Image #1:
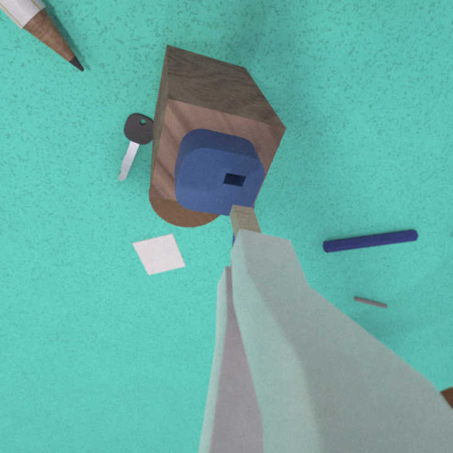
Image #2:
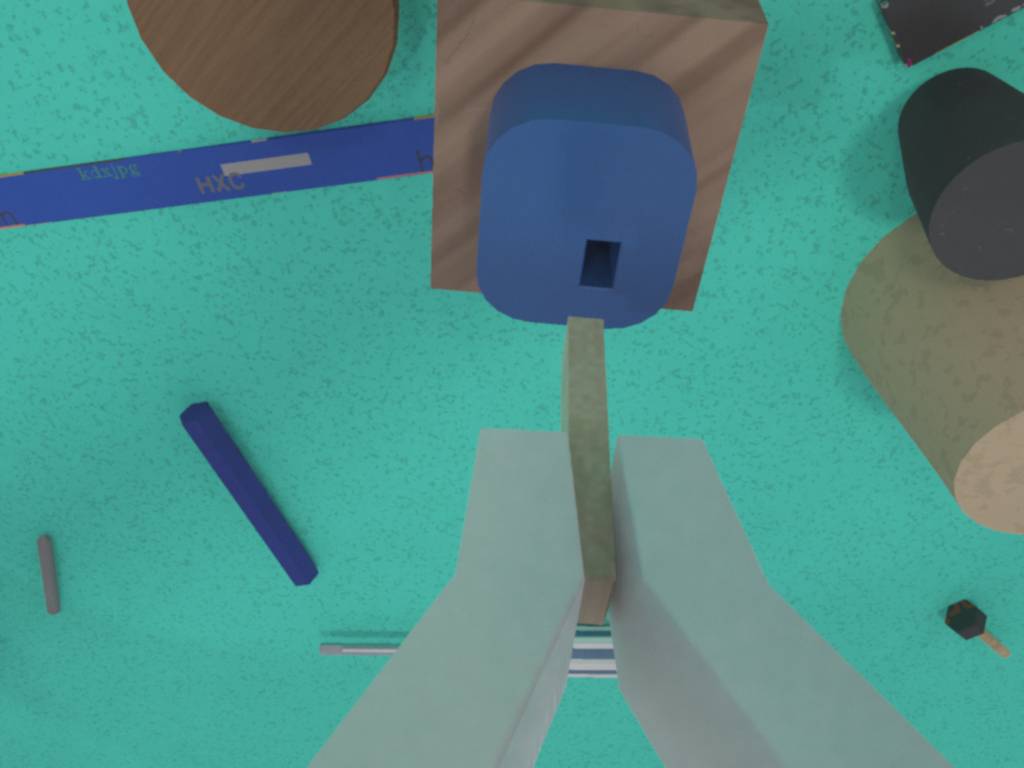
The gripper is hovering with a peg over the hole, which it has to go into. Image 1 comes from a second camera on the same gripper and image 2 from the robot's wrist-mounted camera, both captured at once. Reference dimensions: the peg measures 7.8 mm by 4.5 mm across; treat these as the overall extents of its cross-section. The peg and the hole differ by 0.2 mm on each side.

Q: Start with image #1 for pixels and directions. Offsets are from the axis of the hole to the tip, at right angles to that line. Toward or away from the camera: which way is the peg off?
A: Away from the camera

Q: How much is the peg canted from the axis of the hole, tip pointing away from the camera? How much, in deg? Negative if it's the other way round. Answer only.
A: 0.0

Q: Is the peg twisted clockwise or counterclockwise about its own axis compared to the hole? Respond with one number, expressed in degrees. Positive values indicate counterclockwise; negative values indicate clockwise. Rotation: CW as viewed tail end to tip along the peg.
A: 0.0
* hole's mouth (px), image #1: (234, 180)
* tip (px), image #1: (241, 210)
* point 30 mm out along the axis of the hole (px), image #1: (249, 228)
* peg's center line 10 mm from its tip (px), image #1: (246, 228)
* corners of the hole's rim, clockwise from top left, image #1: (226, 173), (246, 176), (242, 187), (223, 183)
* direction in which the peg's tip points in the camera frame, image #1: [-0.14, -0.63, 0.76]
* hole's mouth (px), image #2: (600, 265)
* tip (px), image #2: (581, 339)
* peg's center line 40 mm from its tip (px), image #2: (587, 595)
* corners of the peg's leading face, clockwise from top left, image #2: (568, 315), (603, 318), (594, 363), (561, 360)
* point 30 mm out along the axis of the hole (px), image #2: (606, 410)
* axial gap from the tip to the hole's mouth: 1.65 cm
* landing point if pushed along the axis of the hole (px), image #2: (580, 267)
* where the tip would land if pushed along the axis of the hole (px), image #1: (233, 186)
